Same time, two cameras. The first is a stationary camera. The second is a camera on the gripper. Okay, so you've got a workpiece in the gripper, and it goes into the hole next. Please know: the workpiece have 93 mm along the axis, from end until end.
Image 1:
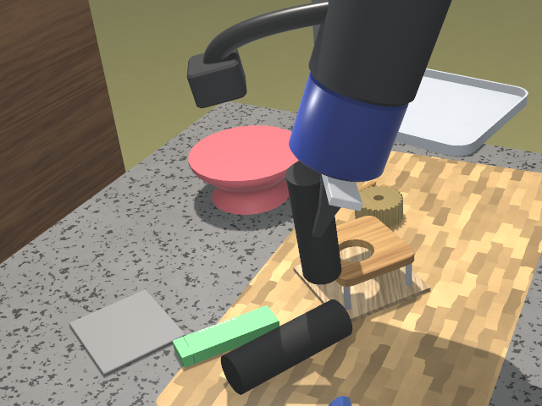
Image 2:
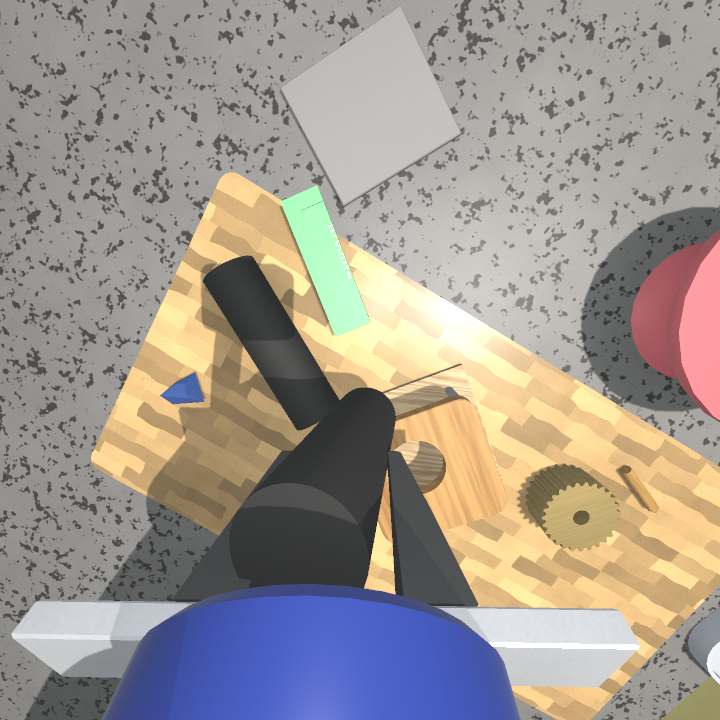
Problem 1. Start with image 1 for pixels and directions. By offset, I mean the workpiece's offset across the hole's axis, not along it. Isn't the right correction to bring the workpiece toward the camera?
No
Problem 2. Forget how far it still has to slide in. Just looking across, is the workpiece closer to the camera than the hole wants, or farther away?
closer
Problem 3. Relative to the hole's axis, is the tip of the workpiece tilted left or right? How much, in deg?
Right, 3.1°
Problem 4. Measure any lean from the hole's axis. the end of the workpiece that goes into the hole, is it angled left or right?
right
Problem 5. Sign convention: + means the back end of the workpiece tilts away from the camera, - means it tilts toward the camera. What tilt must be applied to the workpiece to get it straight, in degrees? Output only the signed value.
+7.7
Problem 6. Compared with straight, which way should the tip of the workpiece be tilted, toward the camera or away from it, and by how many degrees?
Toward the camera, 7.7°
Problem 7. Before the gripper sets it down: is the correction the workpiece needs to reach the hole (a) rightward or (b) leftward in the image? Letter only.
a
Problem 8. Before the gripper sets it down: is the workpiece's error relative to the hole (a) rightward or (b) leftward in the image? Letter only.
b
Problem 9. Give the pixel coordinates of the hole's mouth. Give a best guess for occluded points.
[354, 250]
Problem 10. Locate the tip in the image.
[322, 270]
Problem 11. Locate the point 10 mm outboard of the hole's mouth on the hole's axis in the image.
[354, 239]
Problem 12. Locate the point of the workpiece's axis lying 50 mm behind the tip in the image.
[314, 220]
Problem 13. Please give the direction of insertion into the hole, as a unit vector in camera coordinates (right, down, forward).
[0.09, 0.85, 0.53]
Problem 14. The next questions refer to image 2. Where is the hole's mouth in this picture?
[416, 468]
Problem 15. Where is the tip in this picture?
[365, 416]
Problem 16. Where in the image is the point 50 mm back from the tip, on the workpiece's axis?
[343, 460]
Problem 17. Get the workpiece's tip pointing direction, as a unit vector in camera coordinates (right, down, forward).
[0.17, -0.09, 0.98]
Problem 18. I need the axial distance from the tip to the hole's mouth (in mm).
3.8 mm
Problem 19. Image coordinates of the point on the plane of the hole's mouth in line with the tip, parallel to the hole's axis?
[366, 413]
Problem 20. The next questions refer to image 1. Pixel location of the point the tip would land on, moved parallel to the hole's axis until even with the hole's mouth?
[322, 274]
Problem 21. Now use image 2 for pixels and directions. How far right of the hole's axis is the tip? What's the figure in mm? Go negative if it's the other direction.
-21.9
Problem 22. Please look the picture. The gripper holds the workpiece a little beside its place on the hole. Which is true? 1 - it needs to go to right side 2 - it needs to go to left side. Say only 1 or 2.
1
